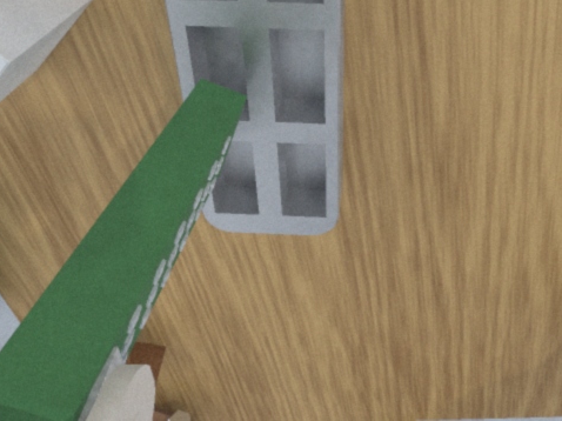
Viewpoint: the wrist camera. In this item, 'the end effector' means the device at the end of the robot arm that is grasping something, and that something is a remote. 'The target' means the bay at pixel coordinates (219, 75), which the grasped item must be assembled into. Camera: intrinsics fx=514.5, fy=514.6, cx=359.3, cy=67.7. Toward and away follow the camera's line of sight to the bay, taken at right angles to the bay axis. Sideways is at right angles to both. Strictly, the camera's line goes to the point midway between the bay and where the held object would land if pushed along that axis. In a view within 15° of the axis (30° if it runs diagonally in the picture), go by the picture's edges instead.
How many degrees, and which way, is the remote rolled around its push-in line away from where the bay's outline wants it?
21° clockwise.
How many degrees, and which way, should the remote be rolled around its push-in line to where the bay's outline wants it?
21° counterclockwise.
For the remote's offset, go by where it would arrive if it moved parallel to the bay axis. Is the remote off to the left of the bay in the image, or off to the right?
It's off to the right.
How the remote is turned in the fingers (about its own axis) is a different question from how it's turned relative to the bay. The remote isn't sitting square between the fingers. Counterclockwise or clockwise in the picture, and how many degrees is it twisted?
Clockwise, 21°
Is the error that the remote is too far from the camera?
Yes
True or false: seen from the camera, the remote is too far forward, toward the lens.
False
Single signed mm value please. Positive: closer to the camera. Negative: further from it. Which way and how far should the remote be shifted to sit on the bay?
11.9
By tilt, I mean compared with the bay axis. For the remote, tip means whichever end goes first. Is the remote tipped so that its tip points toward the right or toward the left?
Its tip points toward the right.
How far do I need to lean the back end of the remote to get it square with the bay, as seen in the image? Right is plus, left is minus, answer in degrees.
4°
